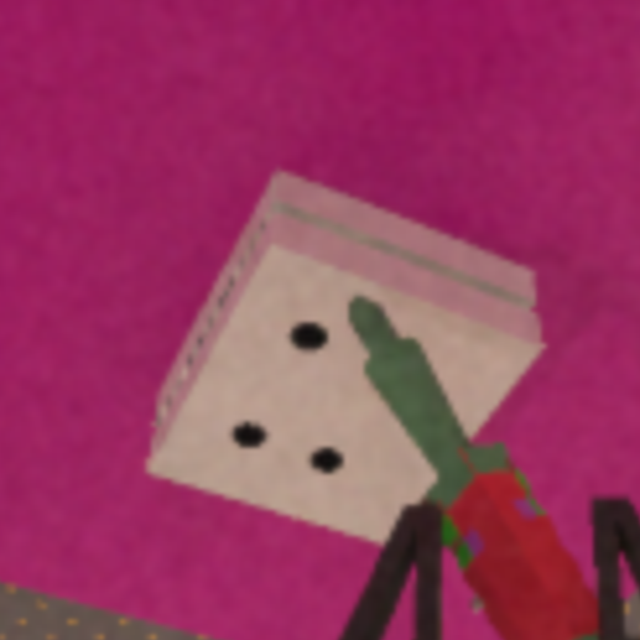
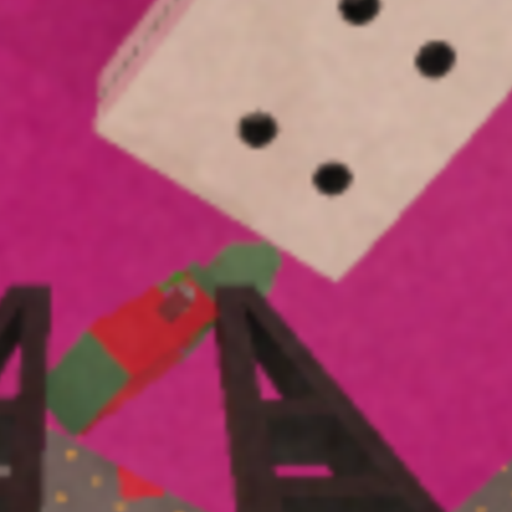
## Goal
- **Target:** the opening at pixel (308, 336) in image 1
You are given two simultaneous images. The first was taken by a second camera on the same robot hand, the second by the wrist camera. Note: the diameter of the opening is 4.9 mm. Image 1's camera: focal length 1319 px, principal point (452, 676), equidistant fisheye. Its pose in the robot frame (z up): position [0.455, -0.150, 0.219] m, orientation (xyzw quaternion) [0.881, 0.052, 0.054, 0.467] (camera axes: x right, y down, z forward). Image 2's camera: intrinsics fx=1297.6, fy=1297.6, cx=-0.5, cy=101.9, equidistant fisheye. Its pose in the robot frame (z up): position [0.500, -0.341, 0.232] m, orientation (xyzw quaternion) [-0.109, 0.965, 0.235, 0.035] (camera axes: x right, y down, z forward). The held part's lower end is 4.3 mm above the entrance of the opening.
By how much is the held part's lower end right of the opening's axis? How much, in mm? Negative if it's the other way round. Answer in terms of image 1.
6.0
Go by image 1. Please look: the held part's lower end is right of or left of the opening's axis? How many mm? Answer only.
6.0 mm right
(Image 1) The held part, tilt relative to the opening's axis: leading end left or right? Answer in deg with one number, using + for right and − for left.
-27
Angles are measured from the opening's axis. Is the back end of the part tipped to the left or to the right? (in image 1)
right
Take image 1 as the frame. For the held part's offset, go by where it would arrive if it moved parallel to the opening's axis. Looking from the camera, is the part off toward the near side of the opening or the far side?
Near side
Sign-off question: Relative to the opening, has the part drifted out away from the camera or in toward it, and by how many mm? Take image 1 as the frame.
In toward the camera, 10.1 mm
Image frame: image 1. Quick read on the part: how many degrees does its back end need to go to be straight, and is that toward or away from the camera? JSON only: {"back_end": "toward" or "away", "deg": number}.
{"back_end": "toward", "deg": 13}
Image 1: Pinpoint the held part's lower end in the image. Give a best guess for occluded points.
(356, 300)
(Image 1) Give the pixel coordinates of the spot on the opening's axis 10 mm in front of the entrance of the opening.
(306, 388)
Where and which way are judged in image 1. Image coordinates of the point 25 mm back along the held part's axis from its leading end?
(450, 455)
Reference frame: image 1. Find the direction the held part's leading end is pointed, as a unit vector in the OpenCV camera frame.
[-0.47, -0.84, 0.27]
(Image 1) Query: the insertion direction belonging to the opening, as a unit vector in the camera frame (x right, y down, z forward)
[-0.05, -0.83, 0.56]
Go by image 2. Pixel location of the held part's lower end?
(270, 254)
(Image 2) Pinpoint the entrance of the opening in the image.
(332, 178)
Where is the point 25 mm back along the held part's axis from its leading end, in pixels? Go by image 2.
(196, 306)
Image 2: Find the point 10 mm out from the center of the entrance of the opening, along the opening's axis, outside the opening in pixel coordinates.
(341, 219)
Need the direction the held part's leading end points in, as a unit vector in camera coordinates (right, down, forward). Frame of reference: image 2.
[0.52, -0.13, 0.85]
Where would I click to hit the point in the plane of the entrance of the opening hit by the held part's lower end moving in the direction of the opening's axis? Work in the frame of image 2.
(268, 236)
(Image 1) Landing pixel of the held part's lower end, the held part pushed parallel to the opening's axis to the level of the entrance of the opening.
(356, 278)
